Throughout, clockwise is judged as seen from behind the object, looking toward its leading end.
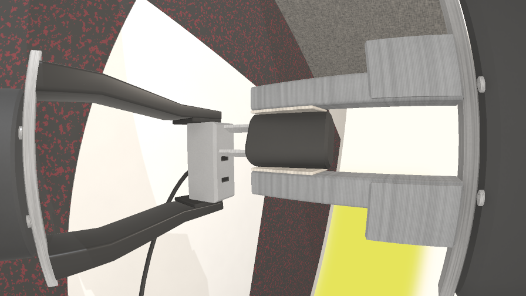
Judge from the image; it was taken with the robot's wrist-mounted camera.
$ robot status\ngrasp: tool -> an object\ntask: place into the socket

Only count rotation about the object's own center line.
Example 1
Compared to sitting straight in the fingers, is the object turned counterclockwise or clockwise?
Clockwise

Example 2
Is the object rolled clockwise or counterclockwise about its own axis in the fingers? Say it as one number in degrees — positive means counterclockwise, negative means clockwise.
-21
